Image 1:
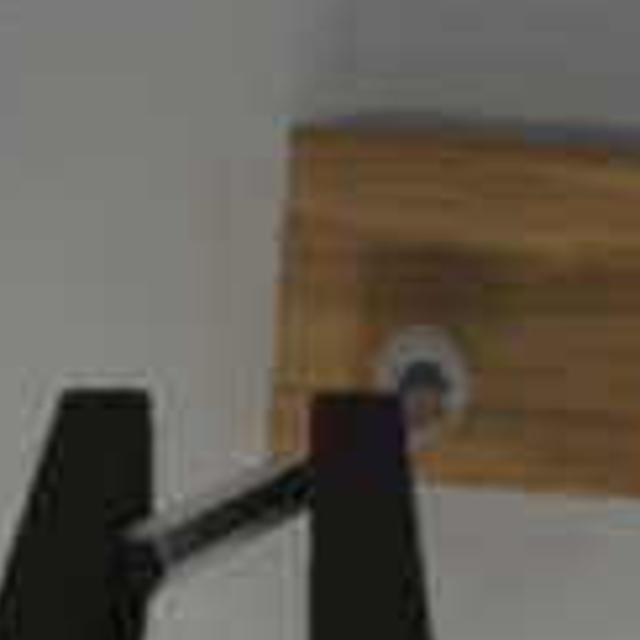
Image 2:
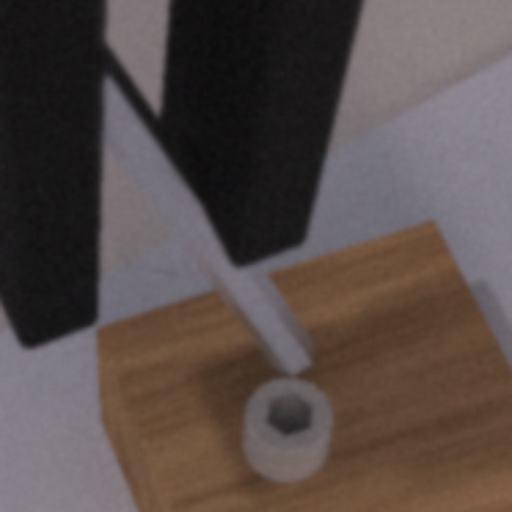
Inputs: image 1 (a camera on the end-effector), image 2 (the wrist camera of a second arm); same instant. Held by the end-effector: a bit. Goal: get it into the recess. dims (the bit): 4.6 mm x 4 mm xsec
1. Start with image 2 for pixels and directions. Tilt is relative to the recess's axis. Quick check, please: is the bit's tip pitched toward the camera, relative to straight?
No

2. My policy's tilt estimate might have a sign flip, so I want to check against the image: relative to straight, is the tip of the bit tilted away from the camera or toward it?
The tip is tilted away from the camera.

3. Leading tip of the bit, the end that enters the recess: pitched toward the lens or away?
Away

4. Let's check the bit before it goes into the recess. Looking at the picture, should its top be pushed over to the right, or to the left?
Right
